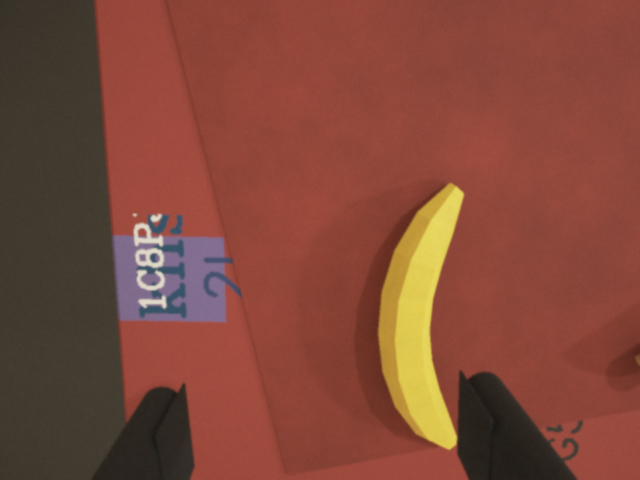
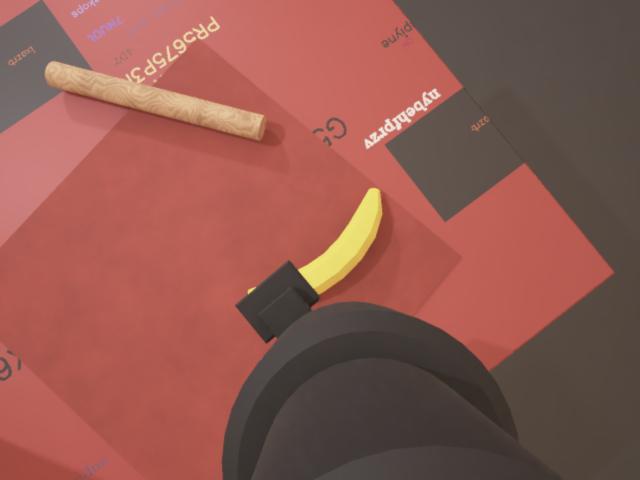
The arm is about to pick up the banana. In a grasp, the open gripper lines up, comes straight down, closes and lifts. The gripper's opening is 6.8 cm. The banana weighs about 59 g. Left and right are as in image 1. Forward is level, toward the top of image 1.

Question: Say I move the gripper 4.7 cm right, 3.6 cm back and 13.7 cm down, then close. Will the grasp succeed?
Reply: Yes

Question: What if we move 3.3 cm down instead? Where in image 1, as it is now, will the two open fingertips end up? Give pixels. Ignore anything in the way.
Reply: (215, 363) and (427, 353)

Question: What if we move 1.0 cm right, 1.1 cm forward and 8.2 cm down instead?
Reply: (262, 283) and (424, 276)

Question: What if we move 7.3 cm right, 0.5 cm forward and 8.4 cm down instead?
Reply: (411, 295) and (569, 288)

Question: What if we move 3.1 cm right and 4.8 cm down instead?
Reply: (311, 342) and (501, 333)
